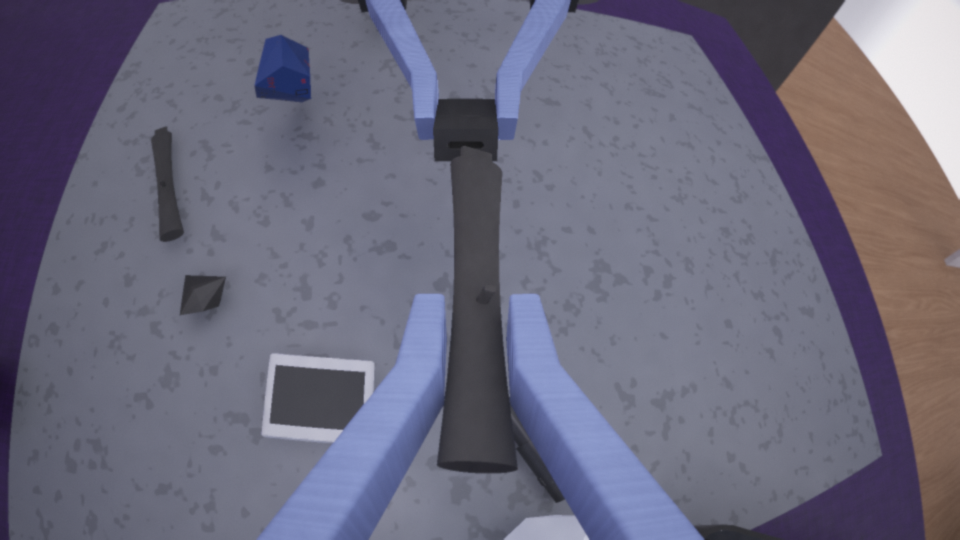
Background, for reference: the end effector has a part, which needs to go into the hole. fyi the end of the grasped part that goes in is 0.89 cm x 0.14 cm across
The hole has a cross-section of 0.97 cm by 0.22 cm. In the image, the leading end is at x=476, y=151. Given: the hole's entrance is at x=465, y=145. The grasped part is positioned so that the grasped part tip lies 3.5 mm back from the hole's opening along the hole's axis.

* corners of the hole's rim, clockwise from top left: x=448, y=141, x=483, y=141, x=483, y=149, x=448, y=149
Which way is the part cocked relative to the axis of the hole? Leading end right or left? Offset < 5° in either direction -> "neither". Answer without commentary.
neither
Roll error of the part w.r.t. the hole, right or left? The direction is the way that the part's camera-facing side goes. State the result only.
right
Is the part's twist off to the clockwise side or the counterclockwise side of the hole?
clockwise
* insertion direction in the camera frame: [-0.01, -0.67, 0.74]
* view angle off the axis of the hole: 27°
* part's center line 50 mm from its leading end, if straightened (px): x=478, y=279
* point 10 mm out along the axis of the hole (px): x=465, y=162
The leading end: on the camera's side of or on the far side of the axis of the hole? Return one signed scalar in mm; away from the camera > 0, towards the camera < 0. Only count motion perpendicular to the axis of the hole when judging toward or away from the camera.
0.0
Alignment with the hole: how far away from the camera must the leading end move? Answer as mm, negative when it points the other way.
0.0
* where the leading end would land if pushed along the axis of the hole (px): x=476, y=145
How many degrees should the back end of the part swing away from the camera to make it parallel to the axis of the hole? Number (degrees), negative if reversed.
-10
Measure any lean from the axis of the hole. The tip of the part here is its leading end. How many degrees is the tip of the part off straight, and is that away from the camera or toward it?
10°, toward the camera
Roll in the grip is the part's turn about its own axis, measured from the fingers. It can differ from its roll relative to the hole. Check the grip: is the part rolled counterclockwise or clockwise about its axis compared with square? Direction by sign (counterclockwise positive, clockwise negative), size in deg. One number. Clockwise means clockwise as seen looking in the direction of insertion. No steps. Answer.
-19
